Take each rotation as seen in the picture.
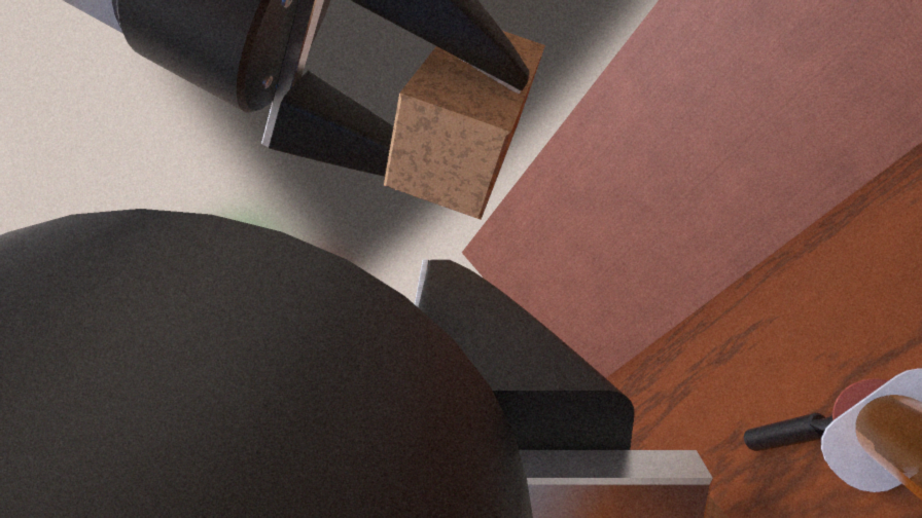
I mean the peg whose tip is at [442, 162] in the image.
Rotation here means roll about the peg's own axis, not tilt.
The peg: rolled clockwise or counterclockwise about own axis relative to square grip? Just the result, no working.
counterclockwise
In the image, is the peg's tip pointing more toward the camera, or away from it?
toward
